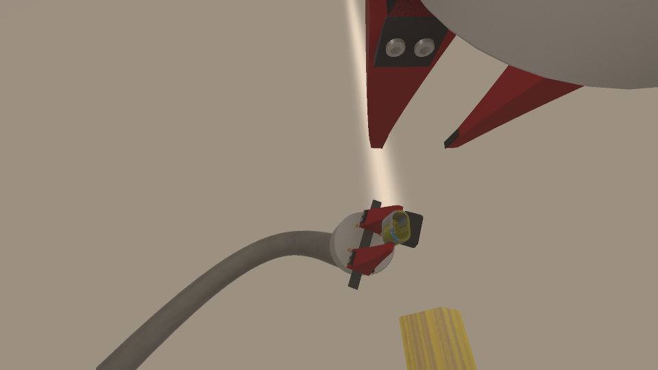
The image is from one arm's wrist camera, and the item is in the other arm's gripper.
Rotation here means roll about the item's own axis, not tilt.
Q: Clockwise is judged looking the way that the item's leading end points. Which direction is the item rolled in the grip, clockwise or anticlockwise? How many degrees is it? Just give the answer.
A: 17° clockwise
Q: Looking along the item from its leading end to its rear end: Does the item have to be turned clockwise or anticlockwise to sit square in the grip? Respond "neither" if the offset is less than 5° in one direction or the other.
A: clockwise
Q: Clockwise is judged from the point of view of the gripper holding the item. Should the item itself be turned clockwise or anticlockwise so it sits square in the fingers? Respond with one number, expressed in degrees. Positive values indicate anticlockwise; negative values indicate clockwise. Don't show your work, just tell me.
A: 17
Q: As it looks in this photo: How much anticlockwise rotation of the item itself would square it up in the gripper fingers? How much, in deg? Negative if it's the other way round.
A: -17
